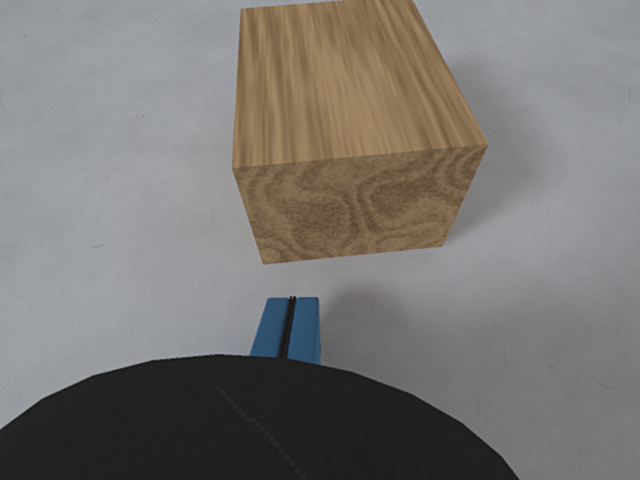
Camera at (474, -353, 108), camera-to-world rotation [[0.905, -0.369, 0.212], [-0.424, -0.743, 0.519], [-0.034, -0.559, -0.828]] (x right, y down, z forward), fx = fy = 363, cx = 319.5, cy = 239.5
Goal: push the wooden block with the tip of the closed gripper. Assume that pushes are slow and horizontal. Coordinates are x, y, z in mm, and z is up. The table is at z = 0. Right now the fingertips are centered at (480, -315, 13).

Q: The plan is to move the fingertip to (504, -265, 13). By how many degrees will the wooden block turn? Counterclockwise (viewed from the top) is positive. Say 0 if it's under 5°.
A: -13

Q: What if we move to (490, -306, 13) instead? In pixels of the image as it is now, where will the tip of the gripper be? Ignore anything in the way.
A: (314, 280)
